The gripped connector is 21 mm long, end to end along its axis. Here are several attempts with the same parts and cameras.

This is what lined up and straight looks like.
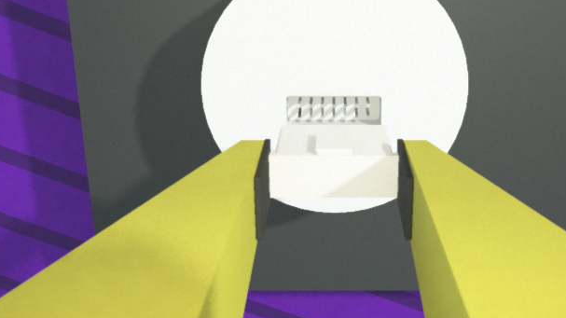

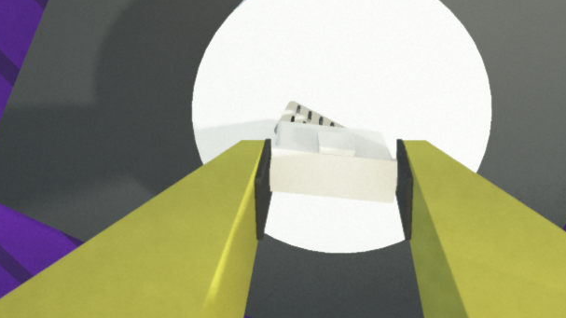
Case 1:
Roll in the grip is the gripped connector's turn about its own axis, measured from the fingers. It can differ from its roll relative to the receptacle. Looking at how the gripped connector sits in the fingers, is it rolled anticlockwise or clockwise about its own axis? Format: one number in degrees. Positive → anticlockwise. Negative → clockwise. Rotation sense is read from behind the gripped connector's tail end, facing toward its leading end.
-7.6
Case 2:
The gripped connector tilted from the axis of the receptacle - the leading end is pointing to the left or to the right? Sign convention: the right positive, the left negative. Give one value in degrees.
-3.2
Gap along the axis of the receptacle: 3 mm

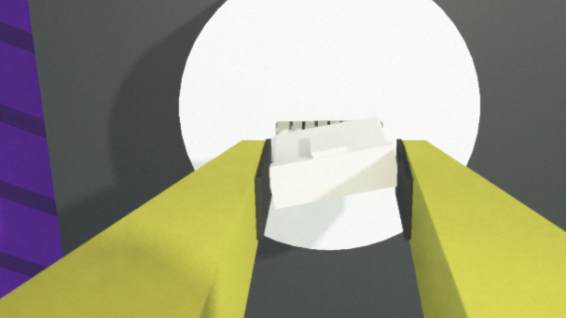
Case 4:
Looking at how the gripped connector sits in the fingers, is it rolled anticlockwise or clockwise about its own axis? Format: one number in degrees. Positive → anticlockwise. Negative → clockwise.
10.2
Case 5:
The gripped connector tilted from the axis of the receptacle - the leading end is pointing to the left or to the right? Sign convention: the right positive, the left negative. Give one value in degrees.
-1.7
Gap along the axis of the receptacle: 2 mm

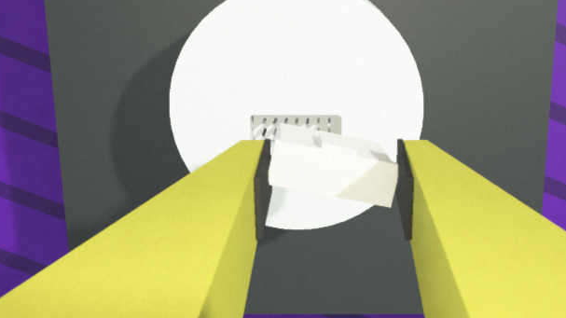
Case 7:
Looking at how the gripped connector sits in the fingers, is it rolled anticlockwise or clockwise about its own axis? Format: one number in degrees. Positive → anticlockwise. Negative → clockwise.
-12.6
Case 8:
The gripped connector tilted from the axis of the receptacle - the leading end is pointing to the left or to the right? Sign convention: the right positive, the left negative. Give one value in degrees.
-4.8
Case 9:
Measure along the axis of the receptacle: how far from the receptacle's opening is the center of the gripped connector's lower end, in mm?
Can't tell exactly when looking along the axis: roughly 27 to 47 mm. A look from the side would help.

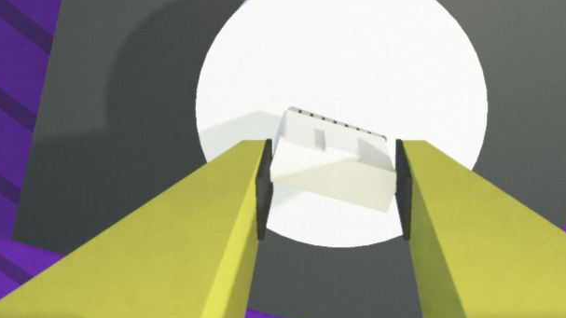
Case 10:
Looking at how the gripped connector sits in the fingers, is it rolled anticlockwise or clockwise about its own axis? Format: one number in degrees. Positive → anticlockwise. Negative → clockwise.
-18.2
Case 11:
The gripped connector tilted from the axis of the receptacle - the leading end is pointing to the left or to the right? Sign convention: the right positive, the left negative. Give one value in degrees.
-2.8
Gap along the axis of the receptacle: 7 mm

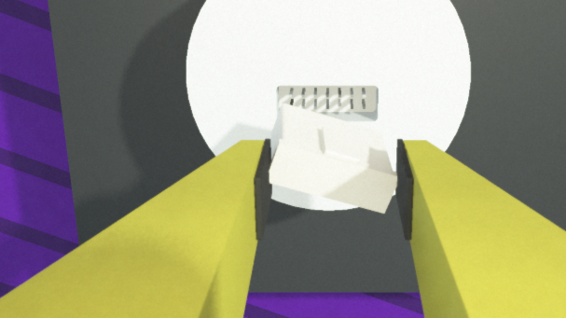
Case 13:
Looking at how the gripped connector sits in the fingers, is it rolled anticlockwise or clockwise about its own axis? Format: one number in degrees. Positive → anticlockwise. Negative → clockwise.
-19.7
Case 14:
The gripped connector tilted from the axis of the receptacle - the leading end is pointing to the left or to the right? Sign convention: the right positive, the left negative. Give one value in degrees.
-4.4
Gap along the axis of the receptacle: 13 mm
